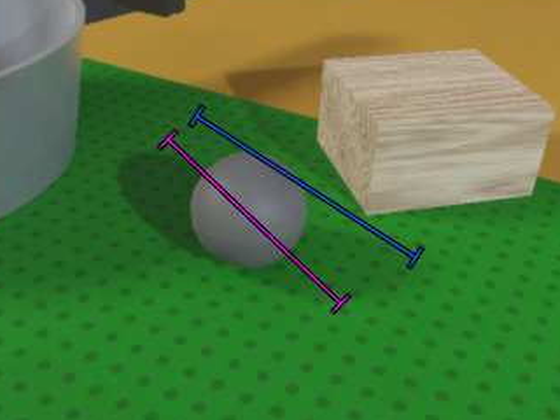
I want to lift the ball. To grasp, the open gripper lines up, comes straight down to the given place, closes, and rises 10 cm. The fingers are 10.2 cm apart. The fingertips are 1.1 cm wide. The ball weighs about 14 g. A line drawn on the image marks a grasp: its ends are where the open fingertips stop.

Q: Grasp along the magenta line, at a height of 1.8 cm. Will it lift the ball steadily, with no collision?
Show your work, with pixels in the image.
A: Open fingertips: (168, 139) and (340, 303)
Way in: clear.
The fingers overlap it by 1.8 cm from their tips.
Width at the pads: 3.5 cm
Once gripped, the pads press on it head-on.
Weight: about 14 g
Center of mass: (248, 209), 0.2 cm horizontally from the middle of where it's gripped
The pads can hold that.
Answer: Yes.
